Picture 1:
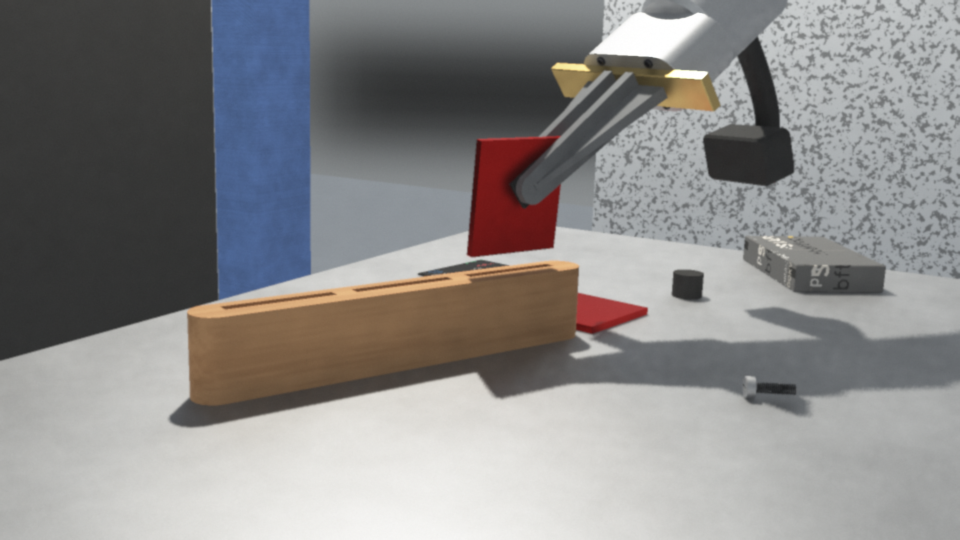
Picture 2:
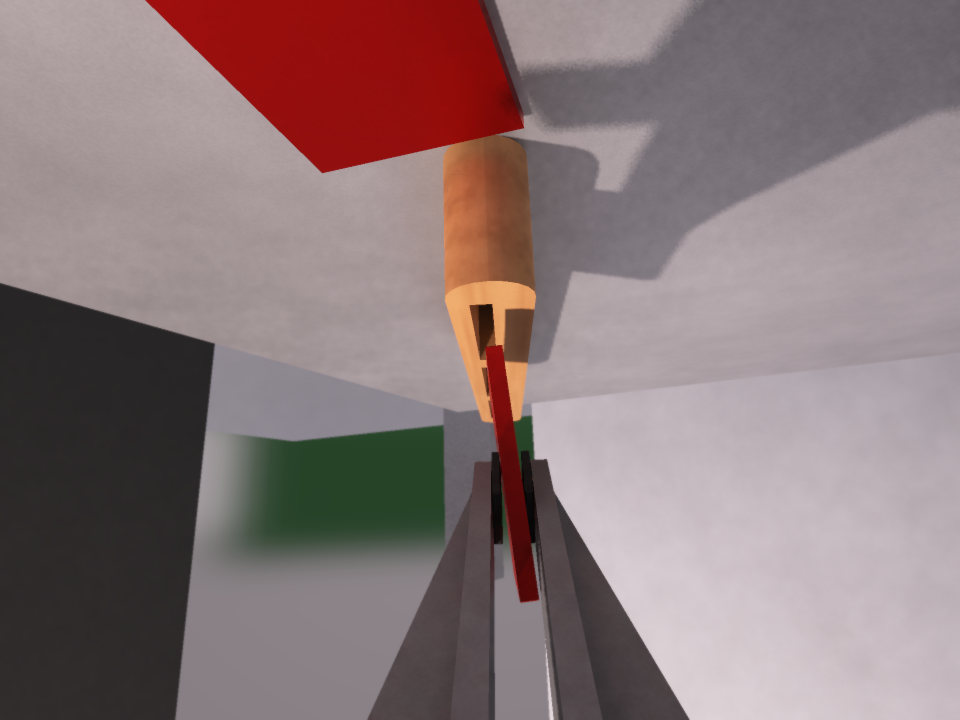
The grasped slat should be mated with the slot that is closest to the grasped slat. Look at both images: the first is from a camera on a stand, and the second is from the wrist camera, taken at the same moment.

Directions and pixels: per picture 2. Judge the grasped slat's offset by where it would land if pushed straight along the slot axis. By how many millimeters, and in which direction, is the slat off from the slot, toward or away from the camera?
1.3 mm away from the camera

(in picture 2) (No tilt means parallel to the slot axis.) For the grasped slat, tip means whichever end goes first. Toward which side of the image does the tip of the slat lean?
Left

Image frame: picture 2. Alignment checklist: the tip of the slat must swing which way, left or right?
right

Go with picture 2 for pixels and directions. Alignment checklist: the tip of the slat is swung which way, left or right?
left

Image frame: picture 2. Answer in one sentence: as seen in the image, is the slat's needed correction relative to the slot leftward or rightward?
Its needed correction is leftward.

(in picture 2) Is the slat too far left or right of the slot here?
right
